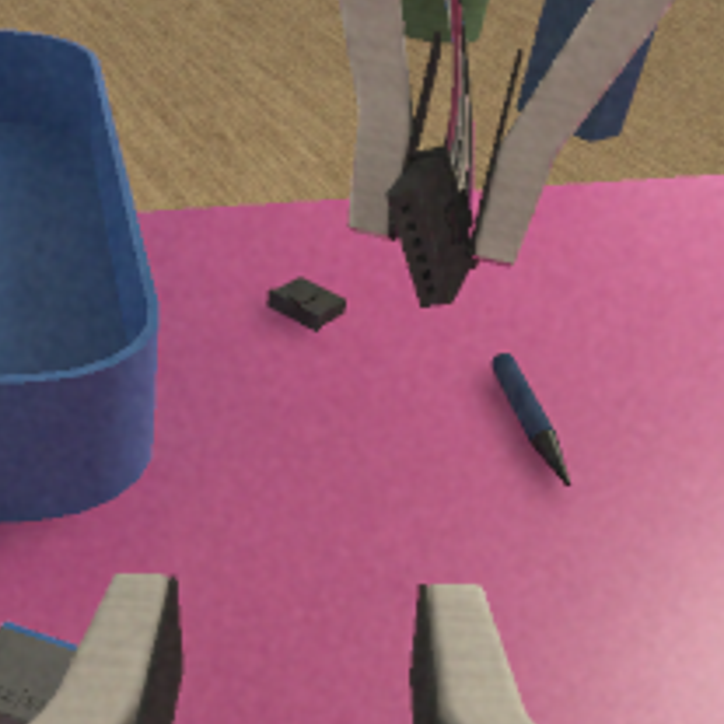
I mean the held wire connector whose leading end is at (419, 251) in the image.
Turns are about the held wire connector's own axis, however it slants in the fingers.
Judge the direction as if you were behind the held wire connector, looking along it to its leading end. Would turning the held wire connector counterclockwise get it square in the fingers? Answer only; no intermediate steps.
yes
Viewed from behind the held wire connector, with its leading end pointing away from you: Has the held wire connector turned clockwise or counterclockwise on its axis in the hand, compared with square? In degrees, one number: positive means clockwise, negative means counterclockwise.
27.9
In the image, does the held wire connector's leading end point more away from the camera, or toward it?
toward
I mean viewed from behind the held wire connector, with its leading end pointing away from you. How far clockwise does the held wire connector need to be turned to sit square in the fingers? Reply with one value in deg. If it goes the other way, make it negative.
-27.9
